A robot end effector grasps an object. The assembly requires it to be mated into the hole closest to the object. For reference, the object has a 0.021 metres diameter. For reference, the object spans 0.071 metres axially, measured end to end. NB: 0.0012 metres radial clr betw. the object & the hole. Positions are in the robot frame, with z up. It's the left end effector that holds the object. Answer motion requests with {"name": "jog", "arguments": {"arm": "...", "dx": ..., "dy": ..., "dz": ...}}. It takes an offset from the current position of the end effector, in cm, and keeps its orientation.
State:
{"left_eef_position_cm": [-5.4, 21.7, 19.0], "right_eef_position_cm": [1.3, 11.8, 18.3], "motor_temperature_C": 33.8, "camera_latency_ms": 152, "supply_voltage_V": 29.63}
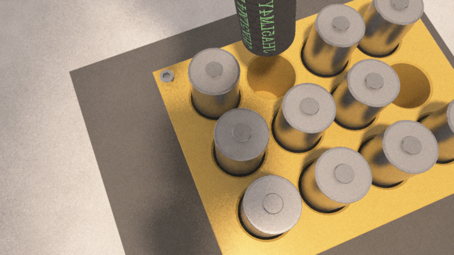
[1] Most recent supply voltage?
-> 29.63 V
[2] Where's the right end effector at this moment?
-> [1.3, 11.8, 18.3]
